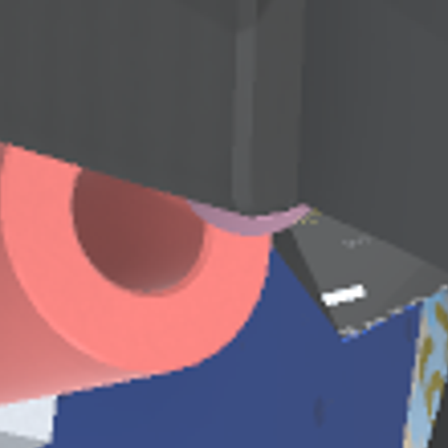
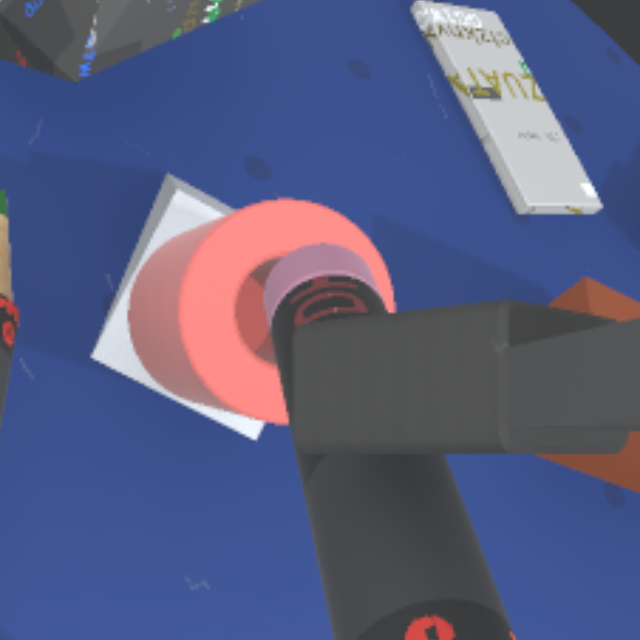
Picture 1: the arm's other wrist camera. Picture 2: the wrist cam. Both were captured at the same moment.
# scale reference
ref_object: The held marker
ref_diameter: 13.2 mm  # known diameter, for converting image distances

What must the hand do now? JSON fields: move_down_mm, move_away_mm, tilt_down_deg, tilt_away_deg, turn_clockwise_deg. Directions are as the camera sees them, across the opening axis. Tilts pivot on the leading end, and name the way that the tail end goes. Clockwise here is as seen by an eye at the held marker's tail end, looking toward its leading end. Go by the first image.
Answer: {"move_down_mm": 0.9, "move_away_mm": -2.3, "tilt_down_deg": 11, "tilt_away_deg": 28, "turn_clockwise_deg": 0}
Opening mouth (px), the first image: (143, 214)
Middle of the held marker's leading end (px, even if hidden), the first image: (249, 164)
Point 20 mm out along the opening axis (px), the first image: (276, 164)
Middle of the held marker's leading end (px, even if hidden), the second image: (318, 290)
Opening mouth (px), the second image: (290, 311)
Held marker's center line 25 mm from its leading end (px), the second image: (353, 403)
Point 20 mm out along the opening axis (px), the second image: (344, 308)
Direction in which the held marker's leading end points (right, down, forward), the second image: [-0.10, -0.57, 0.82]
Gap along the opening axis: 14.0 mm
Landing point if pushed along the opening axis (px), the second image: (283, 294)
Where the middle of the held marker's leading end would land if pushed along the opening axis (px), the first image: (159, 198)
